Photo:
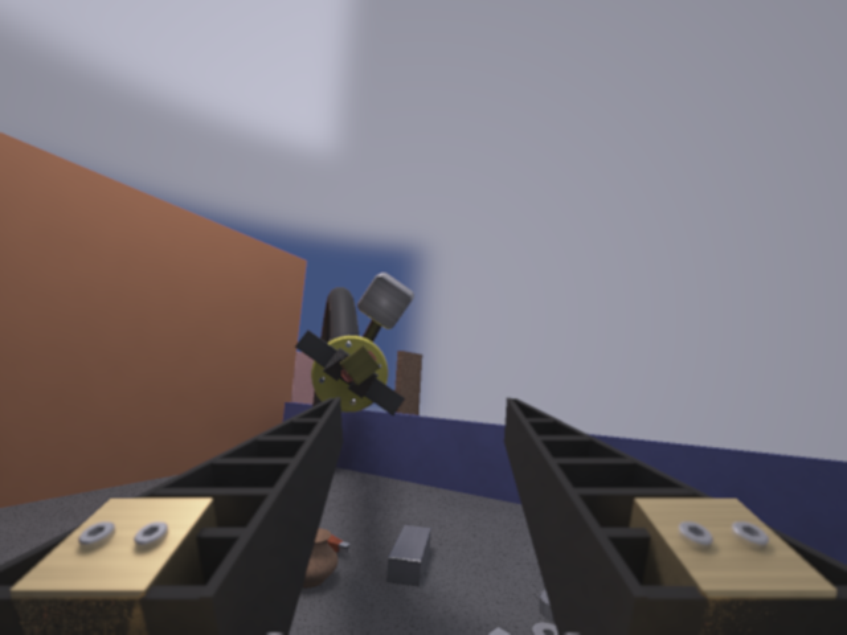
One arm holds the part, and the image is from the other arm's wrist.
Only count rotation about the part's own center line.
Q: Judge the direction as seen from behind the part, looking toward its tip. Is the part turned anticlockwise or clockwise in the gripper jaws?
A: Anticlockwise

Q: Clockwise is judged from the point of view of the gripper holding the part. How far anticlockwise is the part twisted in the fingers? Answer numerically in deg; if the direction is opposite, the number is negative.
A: +16
